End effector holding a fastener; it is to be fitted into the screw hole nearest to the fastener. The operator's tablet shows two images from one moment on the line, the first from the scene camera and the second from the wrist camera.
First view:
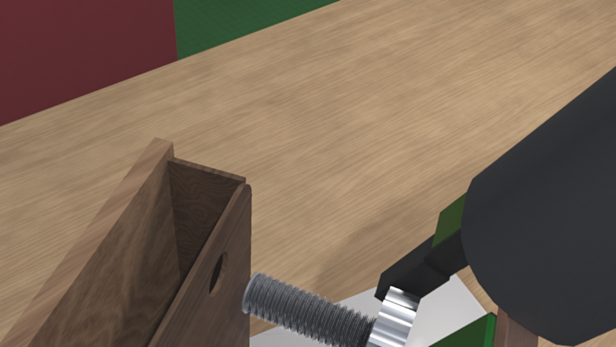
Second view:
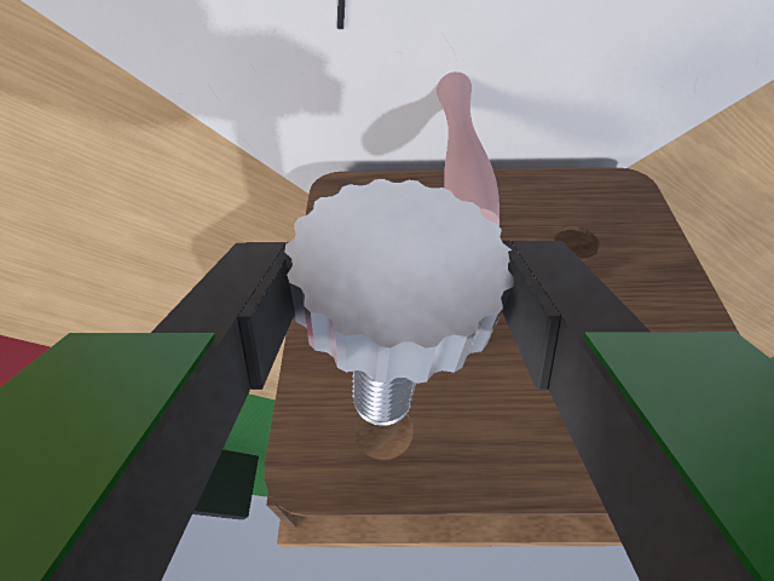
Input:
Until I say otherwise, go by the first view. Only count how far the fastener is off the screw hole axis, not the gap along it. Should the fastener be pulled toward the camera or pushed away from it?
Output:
pulled

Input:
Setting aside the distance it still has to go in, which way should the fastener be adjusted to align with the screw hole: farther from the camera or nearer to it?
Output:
Nearer

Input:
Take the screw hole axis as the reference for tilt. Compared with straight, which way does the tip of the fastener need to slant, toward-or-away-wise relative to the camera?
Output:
Toward the camera

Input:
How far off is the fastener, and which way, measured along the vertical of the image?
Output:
2.8 mm toward the bottom

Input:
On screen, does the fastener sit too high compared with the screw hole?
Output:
No

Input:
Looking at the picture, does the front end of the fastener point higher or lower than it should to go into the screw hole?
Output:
higher
